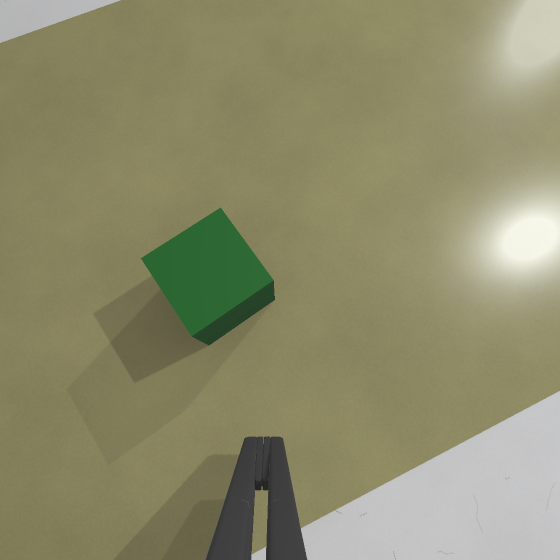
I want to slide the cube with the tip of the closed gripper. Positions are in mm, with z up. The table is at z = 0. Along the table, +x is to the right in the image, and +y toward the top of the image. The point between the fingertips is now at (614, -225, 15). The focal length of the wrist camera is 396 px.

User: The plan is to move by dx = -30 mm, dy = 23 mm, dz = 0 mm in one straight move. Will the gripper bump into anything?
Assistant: No.
